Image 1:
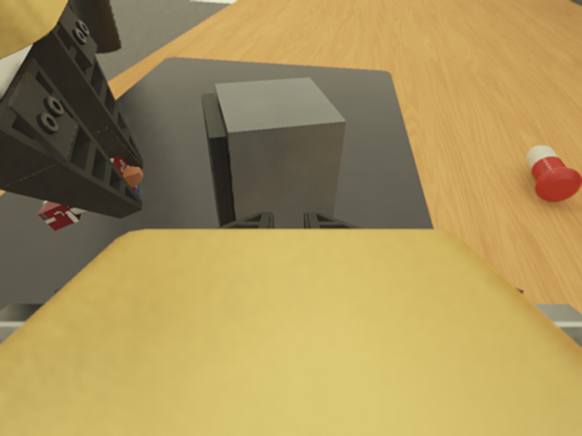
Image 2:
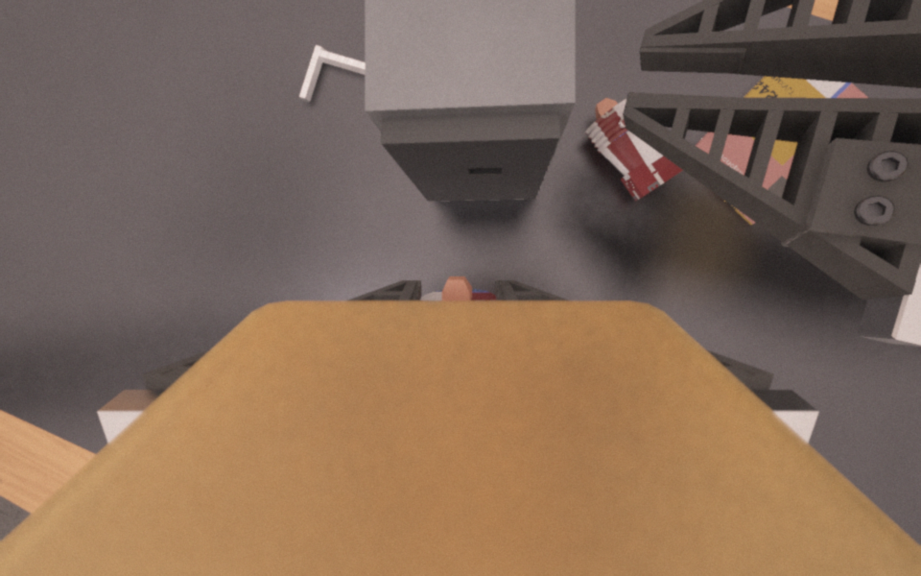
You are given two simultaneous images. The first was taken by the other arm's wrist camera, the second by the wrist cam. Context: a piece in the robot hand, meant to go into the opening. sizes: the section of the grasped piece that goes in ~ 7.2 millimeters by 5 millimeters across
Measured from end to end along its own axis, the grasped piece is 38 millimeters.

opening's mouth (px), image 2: (485, 171)
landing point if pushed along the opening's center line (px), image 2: (456, 173)
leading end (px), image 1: (141, 172)
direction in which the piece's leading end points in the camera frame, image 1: [0.92, -0.39, 0.01]
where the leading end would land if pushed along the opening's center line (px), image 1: (211, 164)
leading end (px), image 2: (456, 278)

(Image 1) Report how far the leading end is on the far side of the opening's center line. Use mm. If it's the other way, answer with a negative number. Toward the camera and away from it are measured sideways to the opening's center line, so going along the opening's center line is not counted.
6.9

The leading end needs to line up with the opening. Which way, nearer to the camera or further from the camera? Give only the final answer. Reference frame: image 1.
nearer
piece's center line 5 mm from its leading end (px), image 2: (457, 296)
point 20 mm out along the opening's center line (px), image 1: (159, 179)

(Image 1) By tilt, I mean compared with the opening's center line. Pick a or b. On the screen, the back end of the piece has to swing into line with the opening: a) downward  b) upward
b

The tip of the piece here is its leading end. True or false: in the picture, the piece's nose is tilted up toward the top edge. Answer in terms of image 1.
True
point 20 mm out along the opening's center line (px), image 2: (485, 250)
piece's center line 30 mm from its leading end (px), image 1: (69, 202)

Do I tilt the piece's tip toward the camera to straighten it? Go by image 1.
No.

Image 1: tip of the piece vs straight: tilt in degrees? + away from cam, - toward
-9°

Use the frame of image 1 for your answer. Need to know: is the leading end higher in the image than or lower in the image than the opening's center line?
higher

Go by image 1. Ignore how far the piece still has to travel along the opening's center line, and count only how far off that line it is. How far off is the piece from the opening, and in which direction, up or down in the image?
3.1 mm up
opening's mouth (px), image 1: (212, 172)

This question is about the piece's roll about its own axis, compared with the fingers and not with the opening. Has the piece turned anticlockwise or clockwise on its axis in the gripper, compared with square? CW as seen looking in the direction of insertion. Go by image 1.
anticlockwise

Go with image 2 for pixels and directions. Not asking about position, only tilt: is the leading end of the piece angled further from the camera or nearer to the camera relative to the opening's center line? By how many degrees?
nearer, 18°

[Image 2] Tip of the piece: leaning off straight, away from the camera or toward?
Toward
